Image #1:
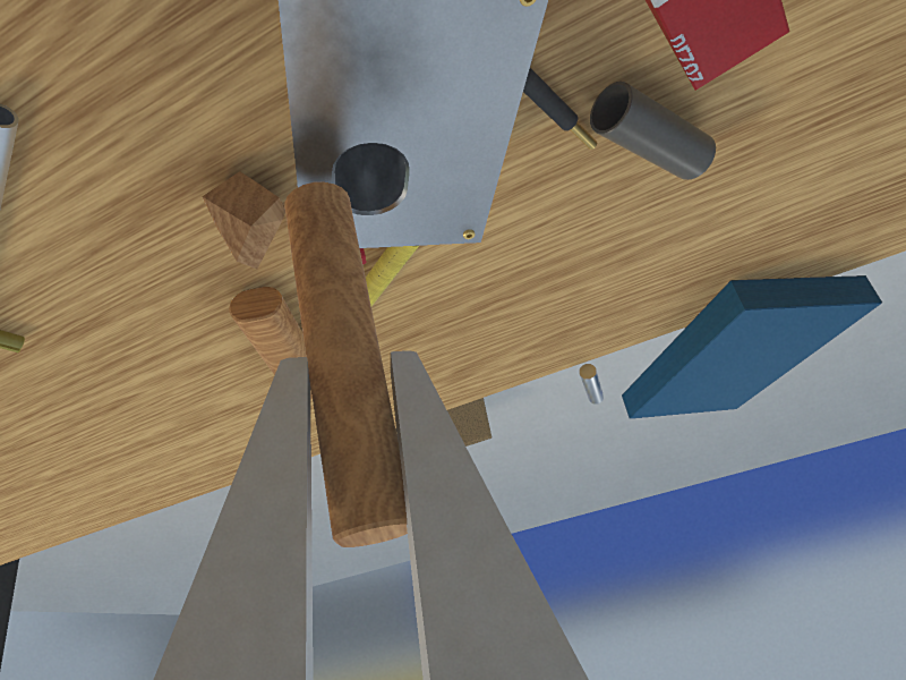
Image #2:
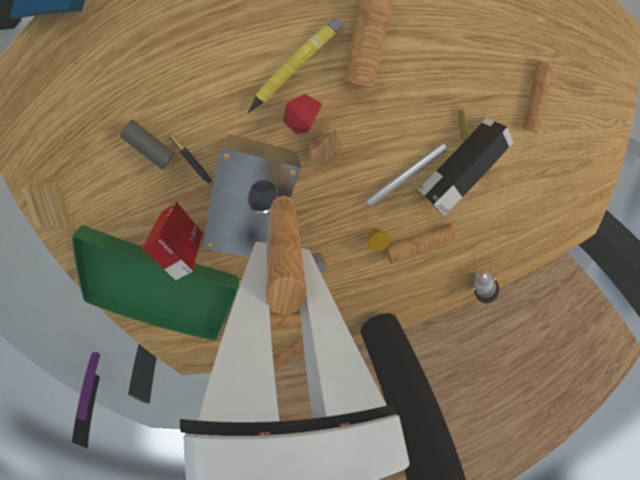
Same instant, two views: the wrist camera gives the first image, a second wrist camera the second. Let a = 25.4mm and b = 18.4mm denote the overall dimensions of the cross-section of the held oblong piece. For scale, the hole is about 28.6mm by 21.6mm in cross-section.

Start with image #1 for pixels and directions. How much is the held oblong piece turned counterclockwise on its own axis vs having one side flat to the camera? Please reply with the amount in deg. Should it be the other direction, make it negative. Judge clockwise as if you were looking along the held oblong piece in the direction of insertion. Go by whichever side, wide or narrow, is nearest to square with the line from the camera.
2
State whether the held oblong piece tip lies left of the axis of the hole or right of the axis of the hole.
Left
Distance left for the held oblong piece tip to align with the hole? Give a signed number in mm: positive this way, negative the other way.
-16.2
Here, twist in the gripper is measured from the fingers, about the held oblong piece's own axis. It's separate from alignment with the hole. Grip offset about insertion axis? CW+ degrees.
-4°
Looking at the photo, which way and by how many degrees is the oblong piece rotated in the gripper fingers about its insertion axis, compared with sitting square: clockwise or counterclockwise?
counterclockwise, 4°
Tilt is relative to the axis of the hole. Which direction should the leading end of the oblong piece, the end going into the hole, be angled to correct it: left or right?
right
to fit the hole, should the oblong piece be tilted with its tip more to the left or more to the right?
right
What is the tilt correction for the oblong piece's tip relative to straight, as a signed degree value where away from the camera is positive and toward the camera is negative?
+5°
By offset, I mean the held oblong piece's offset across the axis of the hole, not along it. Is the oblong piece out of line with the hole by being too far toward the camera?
Yes
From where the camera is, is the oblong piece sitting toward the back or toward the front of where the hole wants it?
front
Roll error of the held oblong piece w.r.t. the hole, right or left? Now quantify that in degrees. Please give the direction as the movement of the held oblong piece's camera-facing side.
6° left
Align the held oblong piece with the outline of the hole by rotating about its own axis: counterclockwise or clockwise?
Clockwise
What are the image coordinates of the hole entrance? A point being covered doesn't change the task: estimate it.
(370, 181)
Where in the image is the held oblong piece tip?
(318, 208)
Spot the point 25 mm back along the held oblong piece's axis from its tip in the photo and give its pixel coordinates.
(331, 281)
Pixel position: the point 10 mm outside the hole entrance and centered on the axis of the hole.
(374, 205)
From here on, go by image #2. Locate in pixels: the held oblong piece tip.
(282, 210)
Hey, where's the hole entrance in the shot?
(262, 197)
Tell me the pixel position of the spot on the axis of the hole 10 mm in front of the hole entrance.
(262, 203)
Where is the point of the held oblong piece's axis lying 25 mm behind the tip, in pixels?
(282, 226)
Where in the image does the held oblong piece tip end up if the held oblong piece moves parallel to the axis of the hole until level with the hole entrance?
(281, 203)
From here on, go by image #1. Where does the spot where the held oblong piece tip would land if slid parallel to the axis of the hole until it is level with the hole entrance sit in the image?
(316, 179)
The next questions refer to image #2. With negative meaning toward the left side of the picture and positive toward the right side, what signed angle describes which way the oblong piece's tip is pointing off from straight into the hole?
+3°
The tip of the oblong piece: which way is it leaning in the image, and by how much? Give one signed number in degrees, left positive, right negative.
-3°
